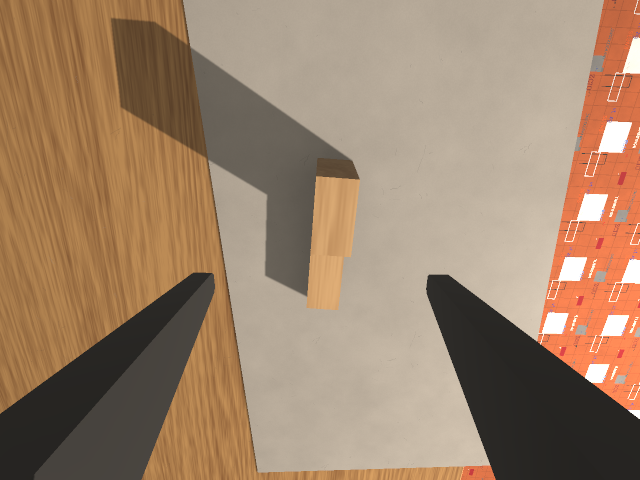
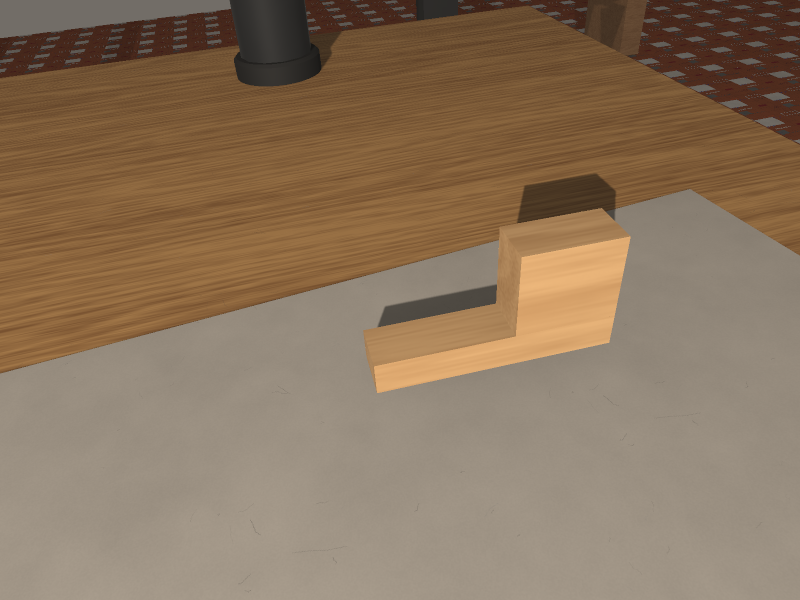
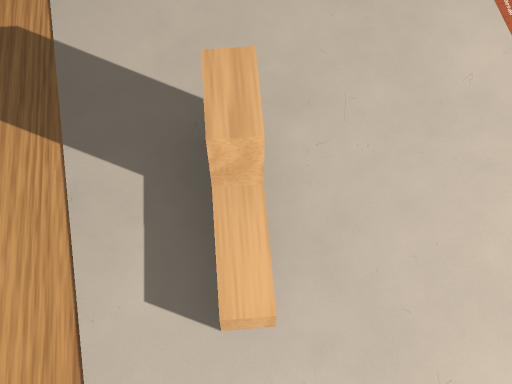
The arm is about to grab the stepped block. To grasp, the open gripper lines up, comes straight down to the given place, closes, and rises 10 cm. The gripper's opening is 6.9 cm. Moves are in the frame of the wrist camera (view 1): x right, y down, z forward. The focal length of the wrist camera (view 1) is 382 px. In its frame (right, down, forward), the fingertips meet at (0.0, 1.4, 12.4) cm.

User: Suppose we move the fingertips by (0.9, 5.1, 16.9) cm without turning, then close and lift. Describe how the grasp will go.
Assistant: The fingers miss it, and close on air.

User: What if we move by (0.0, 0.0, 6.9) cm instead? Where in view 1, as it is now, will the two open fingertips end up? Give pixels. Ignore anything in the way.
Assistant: (252, 266) and (388, 267)

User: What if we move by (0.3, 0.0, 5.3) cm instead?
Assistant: (251, 268) and (401, 269)

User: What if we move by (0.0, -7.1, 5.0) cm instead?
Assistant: (244, 114) and (396, 115)

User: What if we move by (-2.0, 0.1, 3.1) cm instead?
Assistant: (187, 274) and (356, 276)
